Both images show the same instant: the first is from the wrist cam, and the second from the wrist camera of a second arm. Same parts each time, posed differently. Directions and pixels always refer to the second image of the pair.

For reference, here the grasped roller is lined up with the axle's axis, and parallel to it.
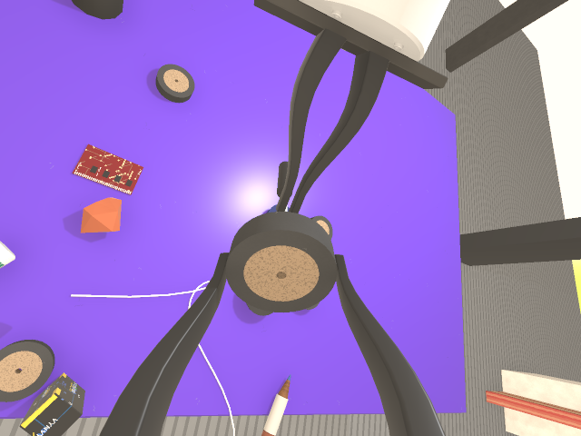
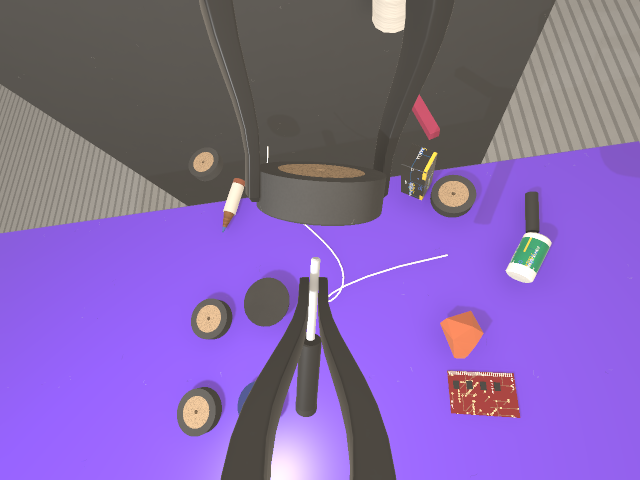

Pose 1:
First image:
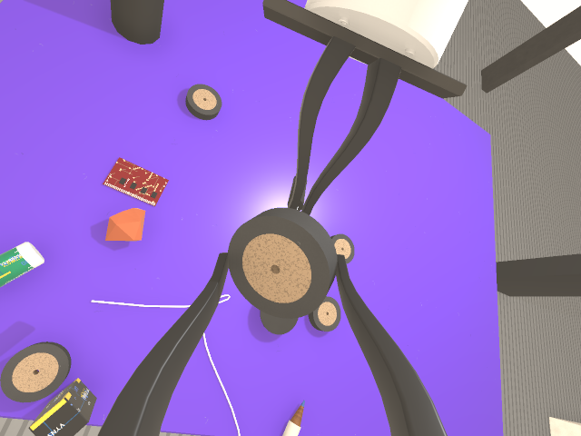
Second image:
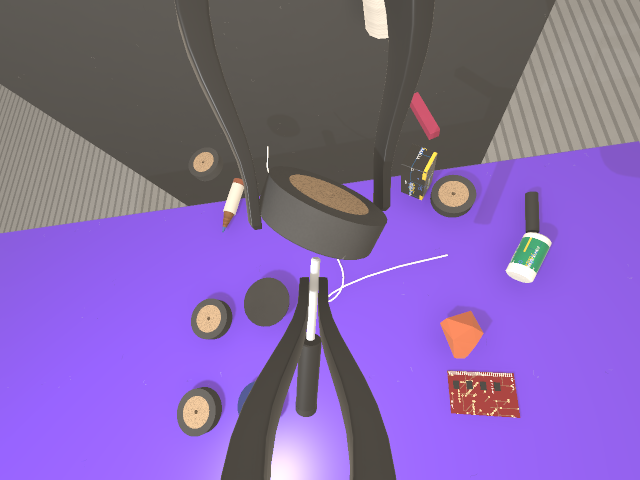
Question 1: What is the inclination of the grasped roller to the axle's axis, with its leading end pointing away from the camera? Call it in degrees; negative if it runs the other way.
4

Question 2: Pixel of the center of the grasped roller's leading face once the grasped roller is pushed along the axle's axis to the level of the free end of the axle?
(313, 258)

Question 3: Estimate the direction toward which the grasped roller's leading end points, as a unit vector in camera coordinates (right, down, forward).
[-0.38, 0.84, 0.38]

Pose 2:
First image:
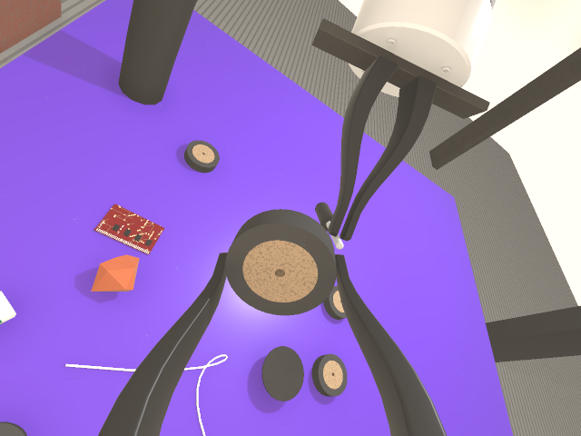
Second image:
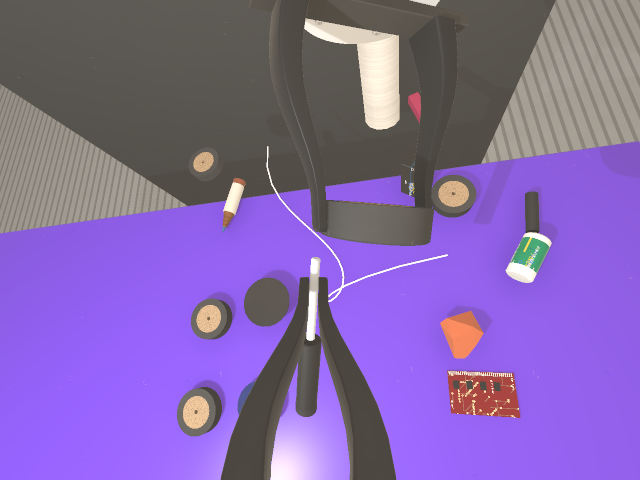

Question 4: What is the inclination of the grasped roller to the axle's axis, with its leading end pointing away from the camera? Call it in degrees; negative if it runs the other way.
-12

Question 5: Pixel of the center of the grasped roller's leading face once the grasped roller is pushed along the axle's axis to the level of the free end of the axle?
(371, 250)

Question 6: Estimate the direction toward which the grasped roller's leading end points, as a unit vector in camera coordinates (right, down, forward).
[-0.07, 0.99, 0.13]

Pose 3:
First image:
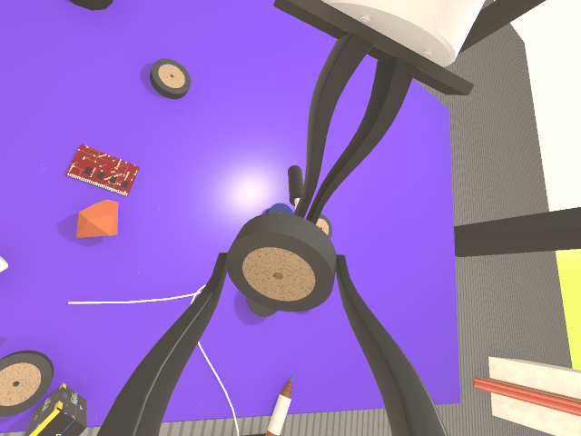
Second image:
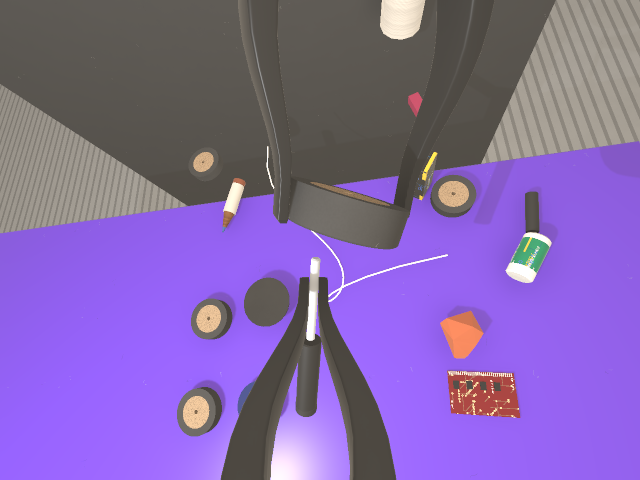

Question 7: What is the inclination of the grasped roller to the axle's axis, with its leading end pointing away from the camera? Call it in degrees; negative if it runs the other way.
-8

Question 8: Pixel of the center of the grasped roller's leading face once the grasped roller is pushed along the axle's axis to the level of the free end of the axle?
(336, 258)

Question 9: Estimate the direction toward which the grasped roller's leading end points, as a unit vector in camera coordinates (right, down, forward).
[-0.27, 0.94, 0.21]

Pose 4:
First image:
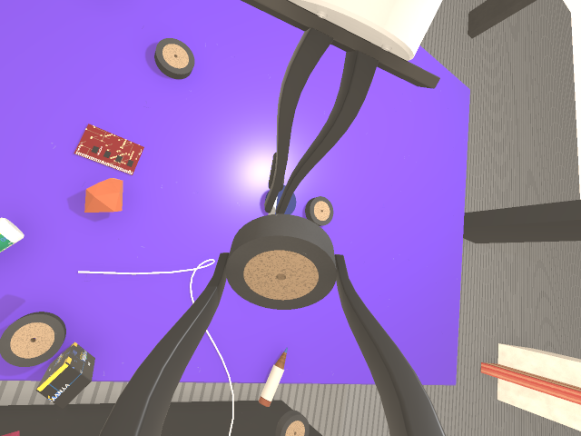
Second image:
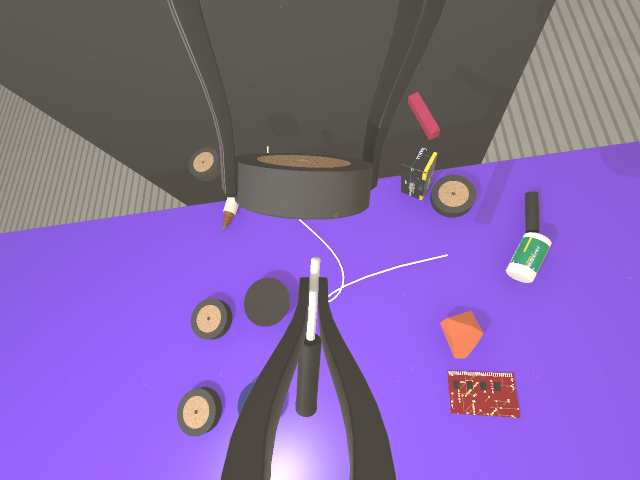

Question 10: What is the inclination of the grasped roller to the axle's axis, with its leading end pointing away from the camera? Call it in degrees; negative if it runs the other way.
0

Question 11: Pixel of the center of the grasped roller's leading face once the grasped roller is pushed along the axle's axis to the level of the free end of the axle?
(299, 264)

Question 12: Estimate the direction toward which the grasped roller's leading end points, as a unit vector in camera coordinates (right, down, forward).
[-0.05, 0.94, 0.34]

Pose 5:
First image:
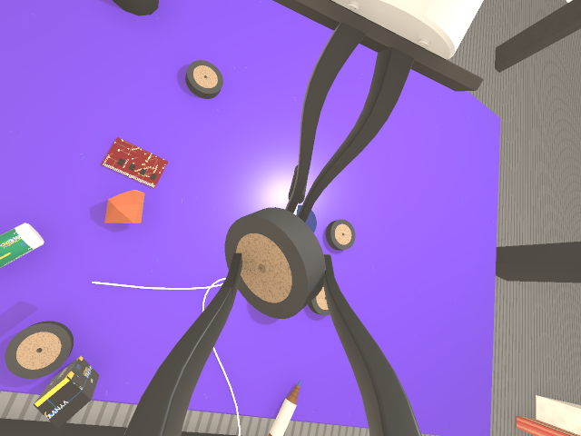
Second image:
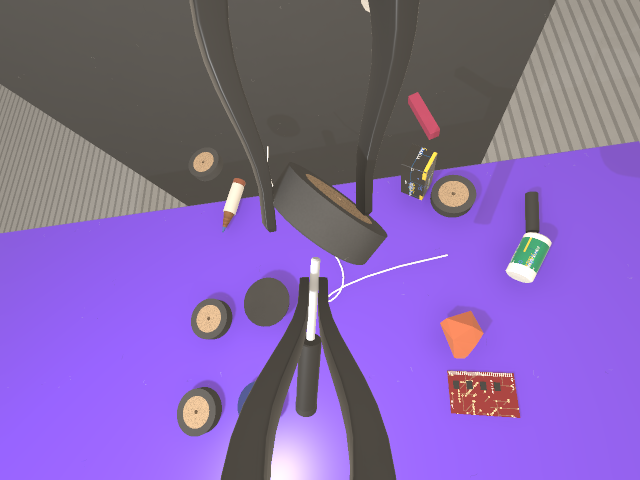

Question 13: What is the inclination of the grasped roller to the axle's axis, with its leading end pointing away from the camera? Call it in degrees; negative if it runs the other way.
-3

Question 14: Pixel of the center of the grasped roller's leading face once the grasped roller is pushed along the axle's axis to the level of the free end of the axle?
(316, 255)

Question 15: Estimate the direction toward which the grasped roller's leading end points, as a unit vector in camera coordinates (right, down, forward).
[-0.59, 0.77, 0.24]
